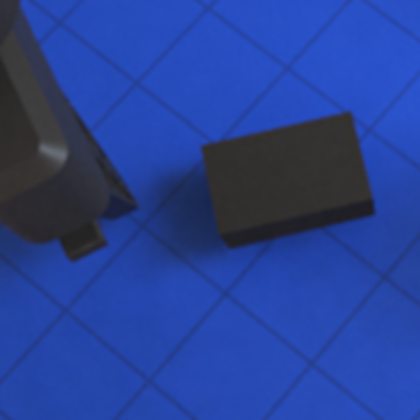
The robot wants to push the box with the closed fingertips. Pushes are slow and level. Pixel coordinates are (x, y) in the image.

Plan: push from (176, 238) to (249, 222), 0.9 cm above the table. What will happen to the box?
It slides, and turns counterclockwise by about 15° (seen from above).
